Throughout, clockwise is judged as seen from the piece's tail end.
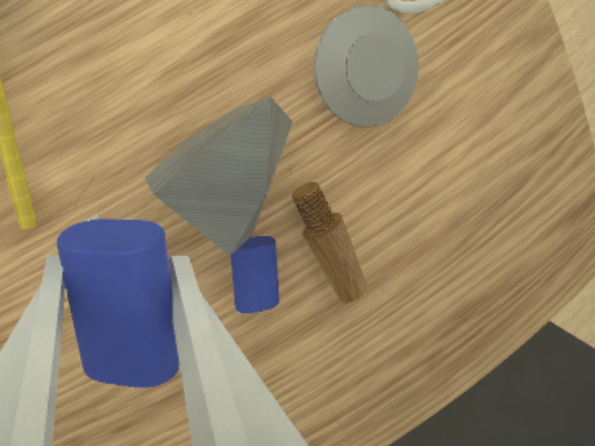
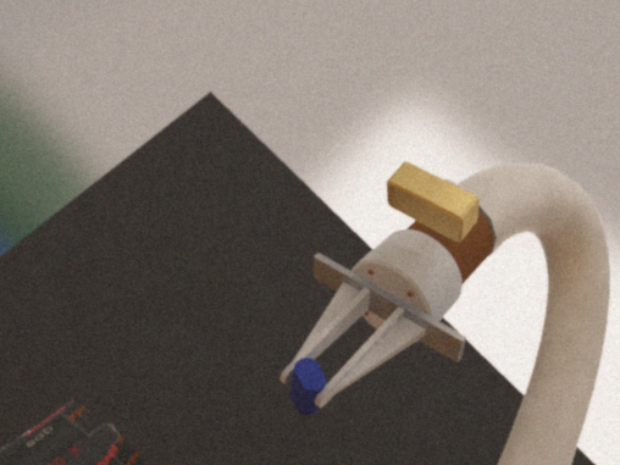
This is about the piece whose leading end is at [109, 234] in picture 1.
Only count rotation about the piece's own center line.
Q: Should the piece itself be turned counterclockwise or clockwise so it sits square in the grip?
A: Clockwise
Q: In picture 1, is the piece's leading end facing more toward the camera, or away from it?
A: Toward
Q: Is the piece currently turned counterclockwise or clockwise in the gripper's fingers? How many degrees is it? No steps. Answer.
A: Counterclockwise, 23°
